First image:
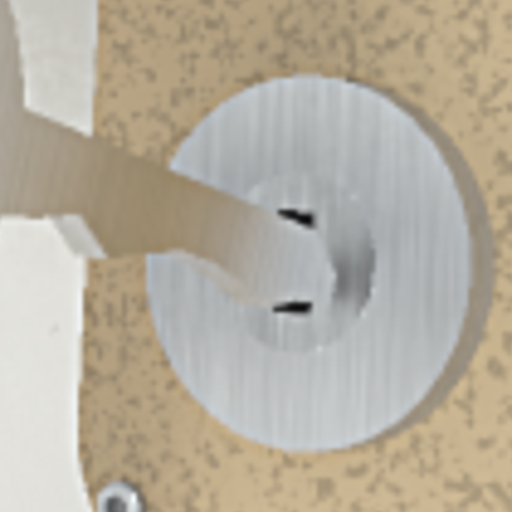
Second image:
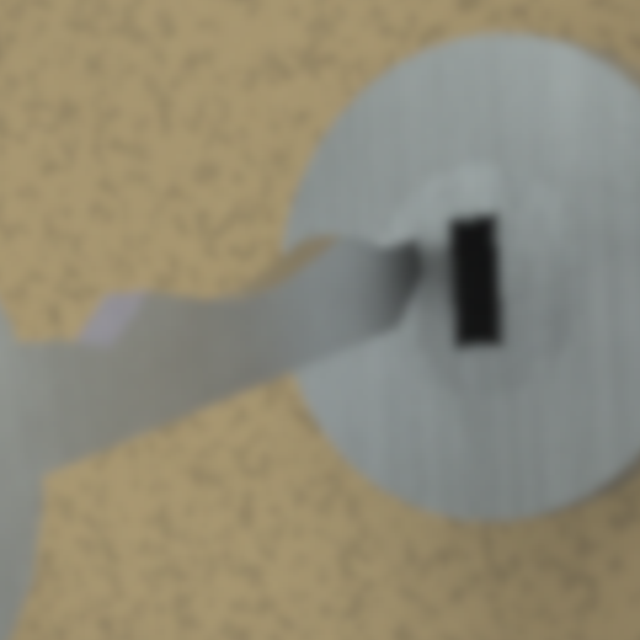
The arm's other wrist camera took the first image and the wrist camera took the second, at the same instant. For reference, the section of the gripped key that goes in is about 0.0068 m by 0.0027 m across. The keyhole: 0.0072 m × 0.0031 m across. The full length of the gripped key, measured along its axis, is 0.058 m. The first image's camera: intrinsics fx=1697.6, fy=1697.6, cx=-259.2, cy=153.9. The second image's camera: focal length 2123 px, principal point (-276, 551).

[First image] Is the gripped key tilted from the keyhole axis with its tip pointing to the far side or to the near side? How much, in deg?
0°

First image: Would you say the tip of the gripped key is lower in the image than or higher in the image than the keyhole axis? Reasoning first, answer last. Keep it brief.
Tip at (316, 288), keyhole at (293, 262)
Gap along the axis ≈ 2.1 mm
Pushed straight in, it lands at (334, 289)
Its miss has a component of 25.7 px toward the bottom of the picture
Scale that way ≈ 14.33 px/mm
Offset = 25.7 / 14.33 = 1.8 mm
Final answer: lower

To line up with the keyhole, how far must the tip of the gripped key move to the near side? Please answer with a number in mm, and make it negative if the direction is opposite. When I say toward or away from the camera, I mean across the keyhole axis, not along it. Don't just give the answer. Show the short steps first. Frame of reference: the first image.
The first image: tip at (316, 288), keyhole at (293, 262)
The second image: tip at (399, 256), keyhole at (476, 281)
Let g be the gap along the axis, d the offset away from the first image's camera, and s the offset downward in the first image
s ≈ 1.8 mm
In the first image it looks -1.5 mm out along the axis: 0.57 g + 0.82 d - 0.01 s = -1.5
In the second image it looks 4.0 mm out along the axis: 0.54 g - 0.84 d + 0.07 s = 4.0
Solving: g = 2.1 mm, d = -3.3 mm
Final answer: -3.3
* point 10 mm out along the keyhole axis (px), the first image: (204, 257)
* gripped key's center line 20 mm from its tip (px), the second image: (171, 343)
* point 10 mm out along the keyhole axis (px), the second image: (365, 285)
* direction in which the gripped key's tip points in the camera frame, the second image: [0.75, -0.30, 0.58]
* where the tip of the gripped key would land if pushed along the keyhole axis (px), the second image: (422, 256)

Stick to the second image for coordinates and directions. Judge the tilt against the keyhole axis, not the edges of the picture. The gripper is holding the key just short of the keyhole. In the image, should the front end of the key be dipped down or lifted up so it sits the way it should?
down

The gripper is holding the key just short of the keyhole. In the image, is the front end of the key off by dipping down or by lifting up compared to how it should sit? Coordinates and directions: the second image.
up

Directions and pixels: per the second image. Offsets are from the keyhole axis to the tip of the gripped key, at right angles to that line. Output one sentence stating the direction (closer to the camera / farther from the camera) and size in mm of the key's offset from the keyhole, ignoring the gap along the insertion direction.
The key is 3.4 mm farther from the camera.
